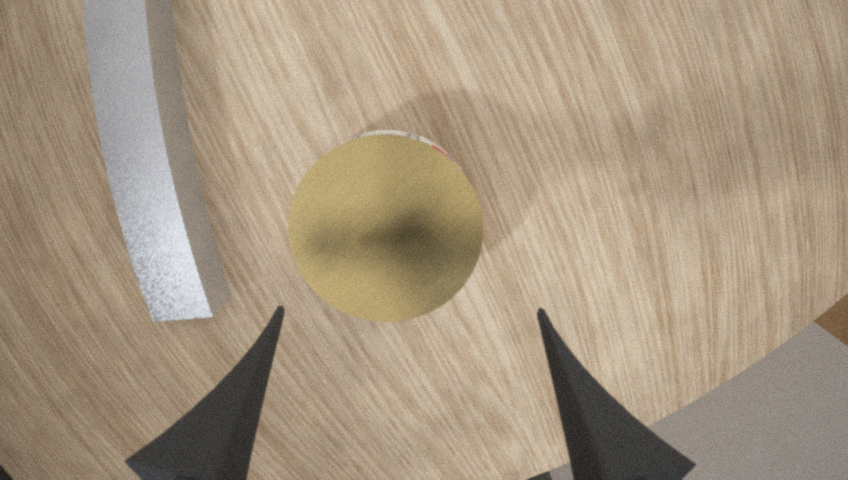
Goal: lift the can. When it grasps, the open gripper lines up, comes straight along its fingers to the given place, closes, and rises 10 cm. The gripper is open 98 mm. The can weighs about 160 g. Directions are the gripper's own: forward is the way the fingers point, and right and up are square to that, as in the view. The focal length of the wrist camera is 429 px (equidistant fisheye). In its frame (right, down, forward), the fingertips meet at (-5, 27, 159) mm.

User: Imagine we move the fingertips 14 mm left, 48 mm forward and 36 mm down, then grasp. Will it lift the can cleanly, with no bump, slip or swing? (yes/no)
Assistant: no

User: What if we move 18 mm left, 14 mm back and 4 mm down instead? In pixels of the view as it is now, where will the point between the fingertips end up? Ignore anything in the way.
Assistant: (360, 347)

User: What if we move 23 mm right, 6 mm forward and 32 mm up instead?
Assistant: (478, 232)

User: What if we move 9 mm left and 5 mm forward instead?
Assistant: (386, 303)

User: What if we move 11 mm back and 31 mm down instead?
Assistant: (410, 385)
